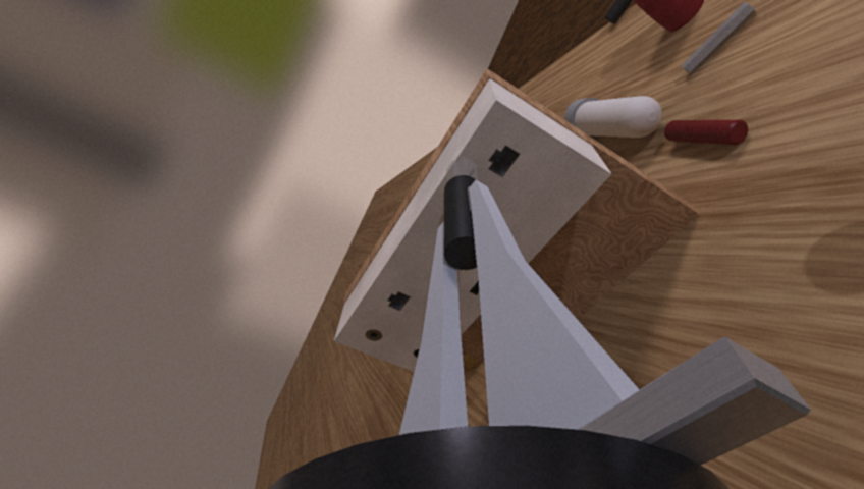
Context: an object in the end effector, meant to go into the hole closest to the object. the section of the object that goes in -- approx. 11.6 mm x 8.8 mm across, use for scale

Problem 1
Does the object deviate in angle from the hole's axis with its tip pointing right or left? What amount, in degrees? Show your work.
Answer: Tip at (461, 170)
50 mm back along its center line: (465, 249)
If it were straight, that would be at (465, 243)
The difference has a component of 1.2 px left
At about 3.24 px/mm, that's 1.2 / 3.24 = 0.4 mm
Its back end leans asin(0.4 / 50) = 0° that way
Answer: 0 degrees
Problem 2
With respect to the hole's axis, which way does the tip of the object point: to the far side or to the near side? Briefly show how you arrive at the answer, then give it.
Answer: Tip at (461, 170)
50 mm back along its center line: (465, 249)
If it were straight, that would be at (465, 243)
The difference has a component of 6.6 px to the far side
At about 2.62 px/mm, that's 6.6 / 2.62 = 2.5 mm
Its back end leans asin(2.5 / 50) = 3° that way, so its tip points to the near side
Answer: Near side
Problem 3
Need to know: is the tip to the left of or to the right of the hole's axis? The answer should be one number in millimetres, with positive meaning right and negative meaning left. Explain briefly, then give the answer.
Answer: Tip at (461, 170), hole at (504, 161)
Gap along the axis ≈ 6.7 mm
Pushed straight in, it lands at (460, 163)
Its miss has a component of 43.1 px left
Scale that way ≈ 2.43 px/mm
Offset = 43.1 / 2.43 = 17.7 mm
Answer: -17.7
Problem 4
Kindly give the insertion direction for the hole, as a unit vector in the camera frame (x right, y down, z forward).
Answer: [0.02, -0.59, 0.81]
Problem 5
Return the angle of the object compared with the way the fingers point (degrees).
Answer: 3 degrees
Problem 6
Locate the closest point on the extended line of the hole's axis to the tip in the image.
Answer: (505, 168)
